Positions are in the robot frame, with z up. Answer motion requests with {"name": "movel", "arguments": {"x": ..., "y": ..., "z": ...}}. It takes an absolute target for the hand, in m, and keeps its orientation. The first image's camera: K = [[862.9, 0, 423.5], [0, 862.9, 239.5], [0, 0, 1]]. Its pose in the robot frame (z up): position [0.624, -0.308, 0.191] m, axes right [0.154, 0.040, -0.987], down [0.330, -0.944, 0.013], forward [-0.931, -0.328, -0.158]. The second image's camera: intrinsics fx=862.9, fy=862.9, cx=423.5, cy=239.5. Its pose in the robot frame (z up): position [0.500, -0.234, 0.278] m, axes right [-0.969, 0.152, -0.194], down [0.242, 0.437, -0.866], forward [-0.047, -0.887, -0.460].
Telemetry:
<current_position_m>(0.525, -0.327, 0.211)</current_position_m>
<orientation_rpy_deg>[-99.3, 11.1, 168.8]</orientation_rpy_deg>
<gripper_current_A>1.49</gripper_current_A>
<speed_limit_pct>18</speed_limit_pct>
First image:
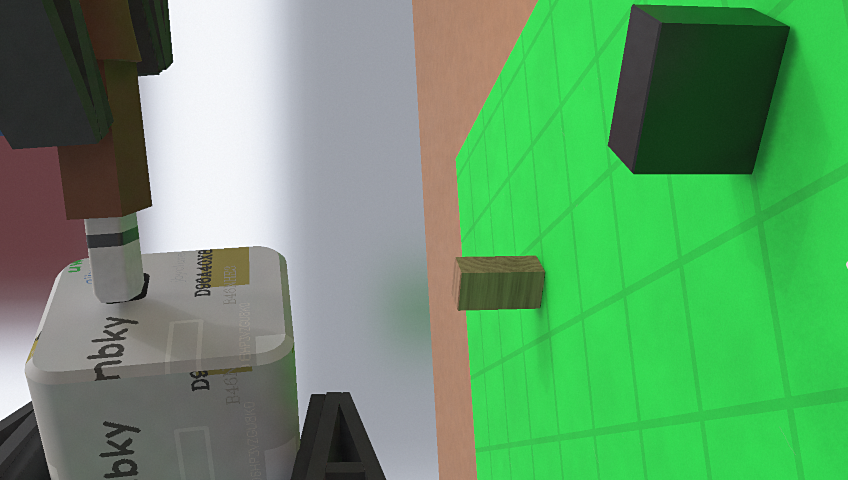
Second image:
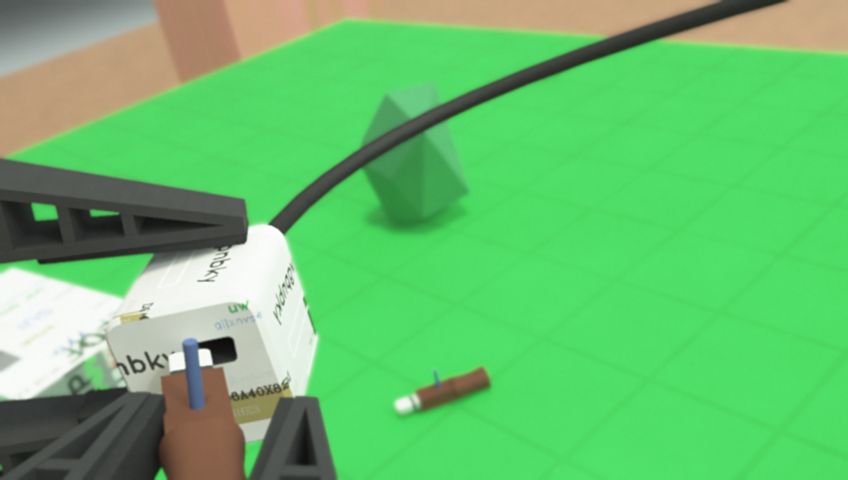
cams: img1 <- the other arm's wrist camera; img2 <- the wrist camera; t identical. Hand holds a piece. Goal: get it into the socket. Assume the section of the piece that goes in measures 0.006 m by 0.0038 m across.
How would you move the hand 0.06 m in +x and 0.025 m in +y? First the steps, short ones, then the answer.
Now at (0.525, -0.327, 0.211)
Move by (0.060, 0.025, 0.000)
x: 0.525 + 0.060 = 0.585
y: -0.327 + 0.025 = -0.302
z: 0.211 + 0.000 = 0.211
So: {"name": "movel", "arguments": {"x": 0.585, "y": -0.302, "z": 0.211}}
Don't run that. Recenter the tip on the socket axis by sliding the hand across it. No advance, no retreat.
{"name": "movel", "arguments": {"x": 0.521, "y": -0.326, "z": 0.211}}
